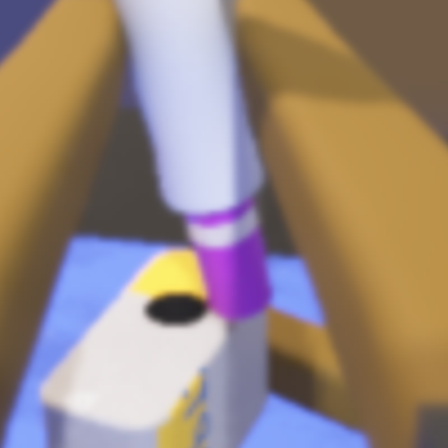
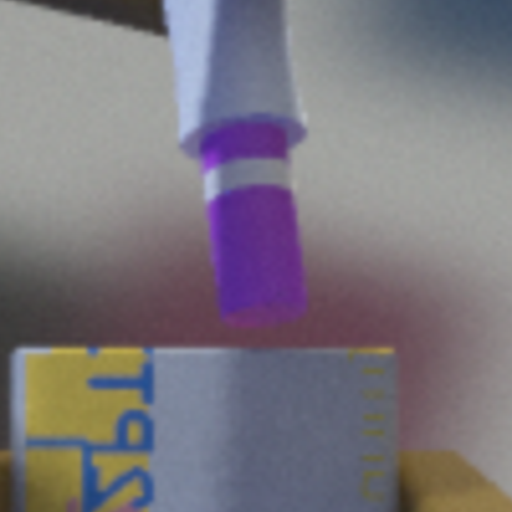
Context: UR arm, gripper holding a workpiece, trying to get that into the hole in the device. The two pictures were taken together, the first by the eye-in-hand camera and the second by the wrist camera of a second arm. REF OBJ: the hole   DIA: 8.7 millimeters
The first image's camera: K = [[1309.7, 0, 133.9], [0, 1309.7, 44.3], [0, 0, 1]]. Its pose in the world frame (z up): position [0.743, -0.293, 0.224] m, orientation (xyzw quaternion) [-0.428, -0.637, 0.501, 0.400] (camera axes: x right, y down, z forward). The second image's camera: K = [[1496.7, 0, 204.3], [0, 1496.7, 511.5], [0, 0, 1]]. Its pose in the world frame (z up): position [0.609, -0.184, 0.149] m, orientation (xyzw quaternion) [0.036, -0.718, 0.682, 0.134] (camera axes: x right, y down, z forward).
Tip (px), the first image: (241, 300)
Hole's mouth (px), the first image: (176, 308)
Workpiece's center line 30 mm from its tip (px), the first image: (191, 94)
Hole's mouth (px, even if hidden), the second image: (253, 355)
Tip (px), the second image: (264, 315)
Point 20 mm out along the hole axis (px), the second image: (253, 156)
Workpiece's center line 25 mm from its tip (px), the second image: (234, 67)
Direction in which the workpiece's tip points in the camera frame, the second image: [0.11, 0.98, -0.14]
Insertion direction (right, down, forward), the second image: [0.00, 1.00, 0.01]
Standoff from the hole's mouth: 3 mm
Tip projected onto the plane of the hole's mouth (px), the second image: (264, 346)
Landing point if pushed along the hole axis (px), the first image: (241, 320)
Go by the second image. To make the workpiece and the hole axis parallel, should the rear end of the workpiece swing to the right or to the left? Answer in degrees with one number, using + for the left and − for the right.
-6.7
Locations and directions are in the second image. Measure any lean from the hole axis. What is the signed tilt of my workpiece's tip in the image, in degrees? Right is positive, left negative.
6.7°
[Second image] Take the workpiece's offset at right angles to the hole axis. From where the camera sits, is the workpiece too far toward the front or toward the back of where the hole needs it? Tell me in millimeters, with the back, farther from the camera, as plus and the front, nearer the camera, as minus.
-9 mm
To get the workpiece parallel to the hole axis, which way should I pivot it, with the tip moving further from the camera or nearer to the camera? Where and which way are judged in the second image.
Further
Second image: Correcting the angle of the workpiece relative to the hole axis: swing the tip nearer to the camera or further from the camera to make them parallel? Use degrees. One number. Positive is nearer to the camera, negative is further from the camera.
-8.5
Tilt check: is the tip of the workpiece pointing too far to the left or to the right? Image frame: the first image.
right
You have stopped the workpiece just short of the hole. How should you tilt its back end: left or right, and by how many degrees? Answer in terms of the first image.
Right, 10.6°
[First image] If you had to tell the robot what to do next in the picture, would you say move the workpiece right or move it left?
I'd say move it left.
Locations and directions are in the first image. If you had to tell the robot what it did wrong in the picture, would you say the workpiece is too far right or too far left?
I'd say it's too far right.
